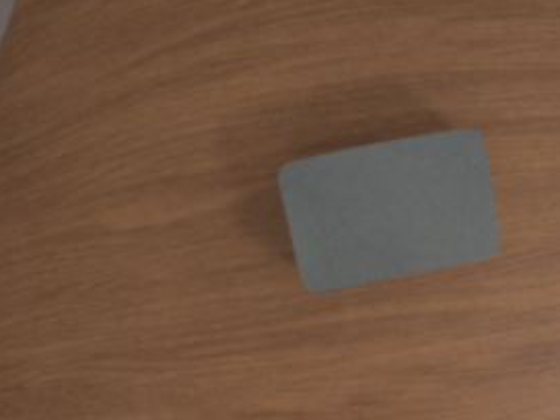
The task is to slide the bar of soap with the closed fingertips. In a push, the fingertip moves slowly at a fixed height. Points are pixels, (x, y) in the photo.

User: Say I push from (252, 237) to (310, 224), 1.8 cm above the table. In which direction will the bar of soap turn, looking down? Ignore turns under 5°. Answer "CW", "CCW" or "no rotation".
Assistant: no rotation
